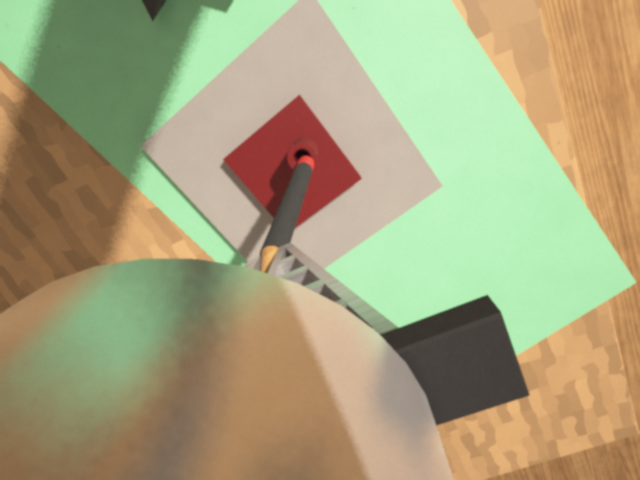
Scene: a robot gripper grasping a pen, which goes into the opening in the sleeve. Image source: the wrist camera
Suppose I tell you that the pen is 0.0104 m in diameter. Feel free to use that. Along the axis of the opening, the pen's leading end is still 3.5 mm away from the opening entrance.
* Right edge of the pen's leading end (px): [312, 163]
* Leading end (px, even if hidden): [306, 163]
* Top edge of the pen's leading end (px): [306, 157]
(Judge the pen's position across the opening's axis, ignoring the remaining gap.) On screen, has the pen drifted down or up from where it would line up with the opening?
Down
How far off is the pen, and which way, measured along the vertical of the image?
2.9 mm toward the bottom
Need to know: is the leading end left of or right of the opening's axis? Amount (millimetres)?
Right, 3.1 mm
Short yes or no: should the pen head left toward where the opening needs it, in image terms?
Yes
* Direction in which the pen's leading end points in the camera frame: [0.08, -0.49, 0.87]
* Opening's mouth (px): [301, 157]
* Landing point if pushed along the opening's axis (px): [306, 162]
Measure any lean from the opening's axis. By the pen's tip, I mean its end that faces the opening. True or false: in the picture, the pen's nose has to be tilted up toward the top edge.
False
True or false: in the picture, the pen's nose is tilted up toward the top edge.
True
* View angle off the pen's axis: 20°
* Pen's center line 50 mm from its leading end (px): [295, 194]
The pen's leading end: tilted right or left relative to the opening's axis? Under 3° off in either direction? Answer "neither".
Right
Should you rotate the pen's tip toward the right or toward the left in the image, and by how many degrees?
Toward the left, 4°
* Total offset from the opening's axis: 4.2 mm
